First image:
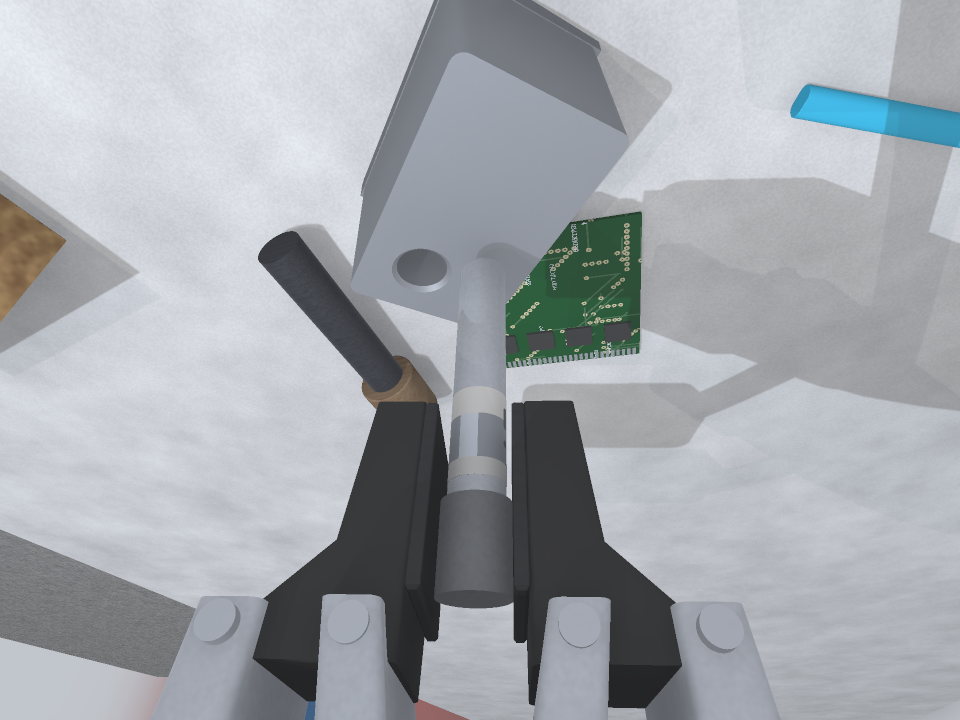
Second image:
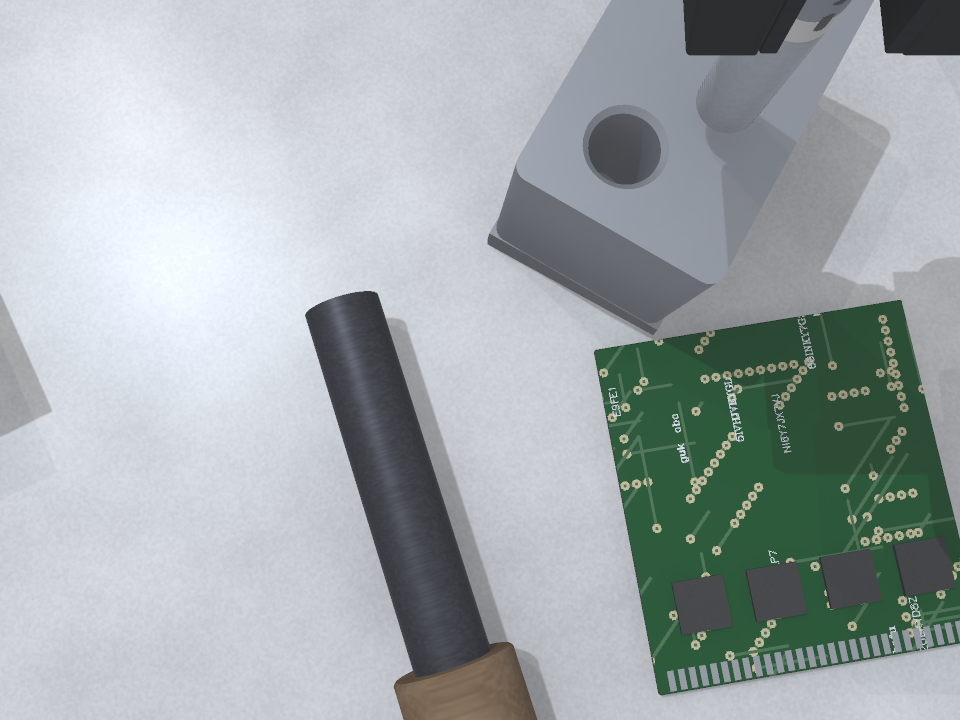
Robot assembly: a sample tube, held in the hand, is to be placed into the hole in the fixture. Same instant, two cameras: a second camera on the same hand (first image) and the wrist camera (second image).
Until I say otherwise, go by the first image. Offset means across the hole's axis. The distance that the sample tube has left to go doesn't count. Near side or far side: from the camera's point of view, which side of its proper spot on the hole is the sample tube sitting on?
Near side
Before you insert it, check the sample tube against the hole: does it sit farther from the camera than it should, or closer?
Closer
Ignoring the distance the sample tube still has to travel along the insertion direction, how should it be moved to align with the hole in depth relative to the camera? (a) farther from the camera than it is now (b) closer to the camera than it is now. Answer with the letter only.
a
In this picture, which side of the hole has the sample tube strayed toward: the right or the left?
It has strayed toward the right.
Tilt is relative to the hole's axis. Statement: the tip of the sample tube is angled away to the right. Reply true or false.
true
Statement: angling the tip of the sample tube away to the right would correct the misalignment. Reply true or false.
false
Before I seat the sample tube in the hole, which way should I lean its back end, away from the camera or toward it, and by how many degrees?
Toward the camera, by 1.6 degrees.
